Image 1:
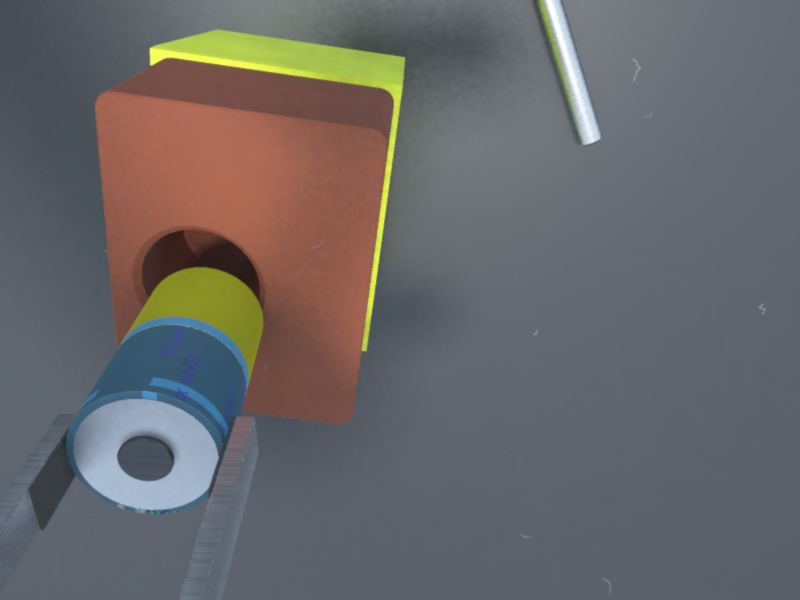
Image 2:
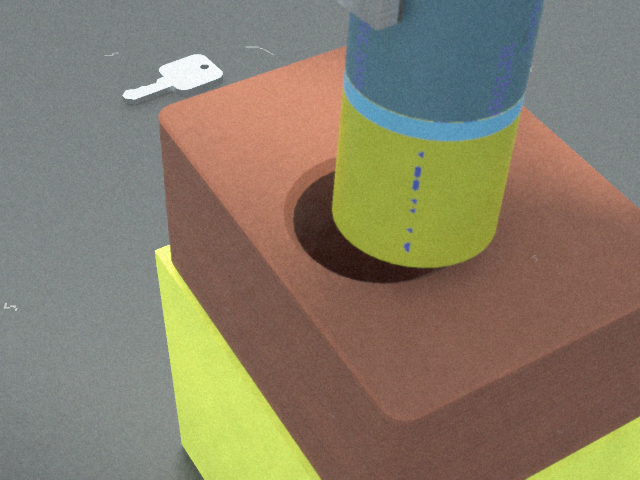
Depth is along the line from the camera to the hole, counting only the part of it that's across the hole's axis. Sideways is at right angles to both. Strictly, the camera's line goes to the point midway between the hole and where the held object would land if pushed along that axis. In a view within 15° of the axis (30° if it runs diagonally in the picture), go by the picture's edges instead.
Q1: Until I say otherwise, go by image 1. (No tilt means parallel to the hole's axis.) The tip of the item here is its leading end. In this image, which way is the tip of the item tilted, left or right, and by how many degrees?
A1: Left, 2 degrees
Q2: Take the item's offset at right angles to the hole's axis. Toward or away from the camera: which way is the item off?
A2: Away from the camera
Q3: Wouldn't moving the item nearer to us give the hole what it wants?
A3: Yes
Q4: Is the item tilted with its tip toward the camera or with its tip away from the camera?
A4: It's tilted 5° with its tip away from the camera.
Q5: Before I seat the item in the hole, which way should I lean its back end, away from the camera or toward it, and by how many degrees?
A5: Away from the camera, by 5 degrees.
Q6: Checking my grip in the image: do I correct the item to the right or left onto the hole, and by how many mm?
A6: Left, 6.2 mm
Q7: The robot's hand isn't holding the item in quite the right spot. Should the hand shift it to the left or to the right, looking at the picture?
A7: It should shift it to the left.
